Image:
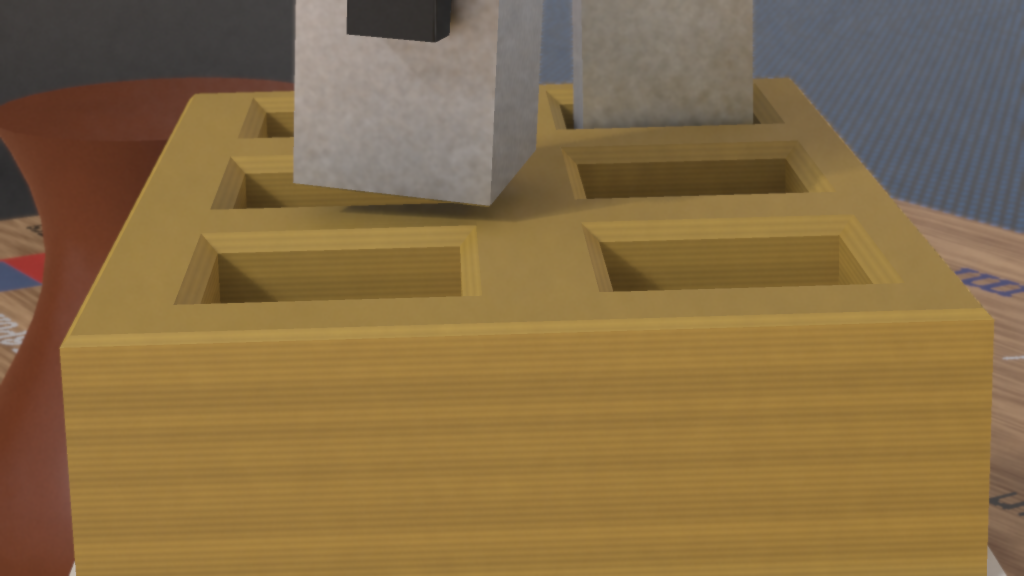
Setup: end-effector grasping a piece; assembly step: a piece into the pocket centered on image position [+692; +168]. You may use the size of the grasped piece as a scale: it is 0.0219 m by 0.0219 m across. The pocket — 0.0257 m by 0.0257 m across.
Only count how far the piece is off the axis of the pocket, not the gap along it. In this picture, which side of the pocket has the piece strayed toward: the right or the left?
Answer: It has strayed toward the left.
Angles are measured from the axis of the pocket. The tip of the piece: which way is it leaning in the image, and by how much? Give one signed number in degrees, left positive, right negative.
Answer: 3.8°
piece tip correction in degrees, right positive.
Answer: 3.8
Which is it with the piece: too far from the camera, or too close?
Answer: Too close to the camera, 14.9 mm.
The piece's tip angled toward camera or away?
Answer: away
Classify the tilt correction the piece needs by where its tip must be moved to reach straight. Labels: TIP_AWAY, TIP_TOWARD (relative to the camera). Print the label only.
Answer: TIP_TOWARD
